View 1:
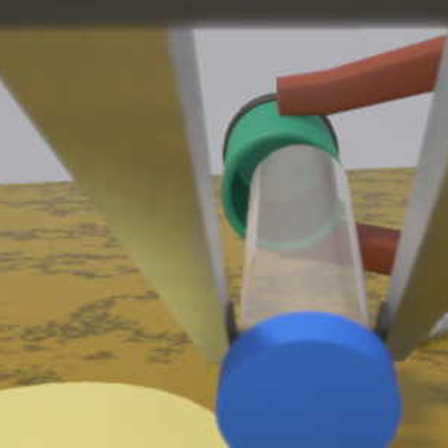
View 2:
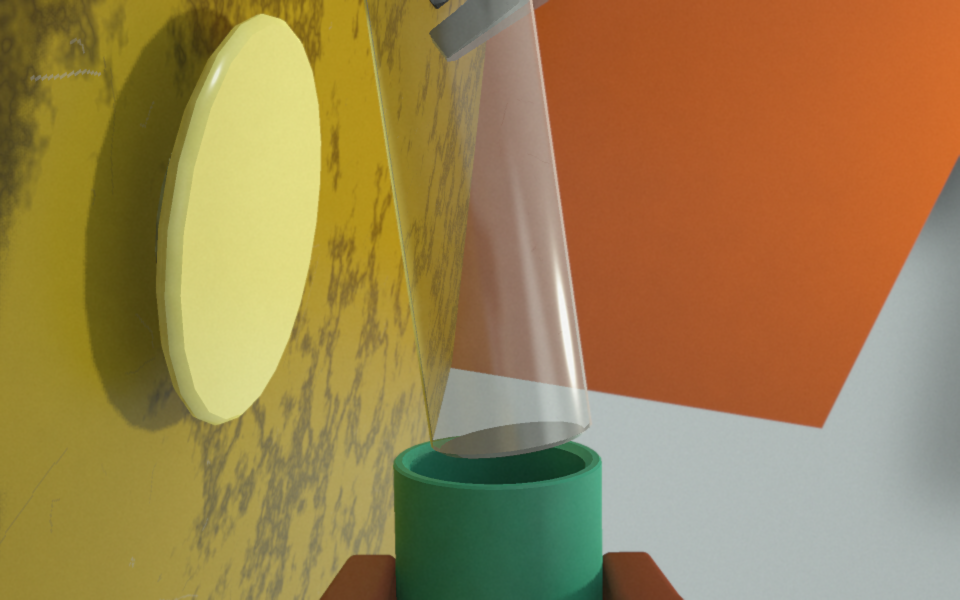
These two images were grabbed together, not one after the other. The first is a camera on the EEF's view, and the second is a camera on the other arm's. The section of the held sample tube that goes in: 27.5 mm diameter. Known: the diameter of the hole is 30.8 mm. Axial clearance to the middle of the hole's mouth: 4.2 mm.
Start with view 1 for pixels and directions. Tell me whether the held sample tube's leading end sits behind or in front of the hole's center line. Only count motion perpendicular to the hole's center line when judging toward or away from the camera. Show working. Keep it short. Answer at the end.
View 1: tip at [299, 190], hole at [284, 194]
View 2: tip at [511, 438], hole at [497, 456]
Let g be the gap along the axis, d the offset away from view 1's camera, and s the offset to the right in view 1
s ≈ 4.4 mm
In view 1 it looks -0.8 mm out along the axis: 0.3 g + 0.95 d - 0.03 s = -0.8
In view 2 it looks 3.0 mm out along the axis: 0.97 g - 0.03 d - 0.25 s = 3.0
Solving: g = 4.2 mm, d = -2.0 mm
So: In front

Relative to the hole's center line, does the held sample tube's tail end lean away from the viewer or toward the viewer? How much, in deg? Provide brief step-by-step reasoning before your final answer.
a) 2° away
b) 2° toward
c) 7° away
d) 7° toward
Tip at [299, 190]
50 mm back along its center line: [303, 284]
If it were straight, that would be at [309, 258]
The difference has a component of 26.0 px away from the viewer
At about 4.12 px/mm, that's 26.0 / 4.12 = 6.3 mm
Its tail end leans asin(6.3 / 50) = 7° that way, so its tip points toward the viewer
So: c
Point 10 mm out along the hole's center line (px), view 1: [285, 206]
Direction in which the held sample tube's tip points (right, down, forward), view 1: [0.01, -0.58, 0.82]
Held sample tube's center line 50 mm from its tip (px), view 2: [469, 144]
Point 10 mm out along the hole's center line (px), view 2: [496, 400]
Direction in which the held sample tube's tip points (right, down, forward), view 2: [0.14, 0.99, 0.05]
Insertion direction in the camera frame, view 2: [0.01, 1.00, 0.08]
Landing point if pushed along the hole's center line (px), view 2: [512, 462]
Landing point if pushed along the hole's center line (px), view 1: [298, 186]

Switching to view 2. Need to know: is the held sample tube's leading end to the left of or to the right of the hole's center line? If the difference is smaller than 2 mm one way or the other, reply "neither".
Right

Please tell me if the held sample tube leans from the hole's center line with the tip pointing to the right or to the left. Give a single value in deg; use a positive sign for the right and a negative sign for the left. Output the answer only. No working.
8

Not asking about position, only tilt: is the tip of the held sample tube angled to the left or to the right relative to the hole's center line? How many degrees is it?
Right, 8°
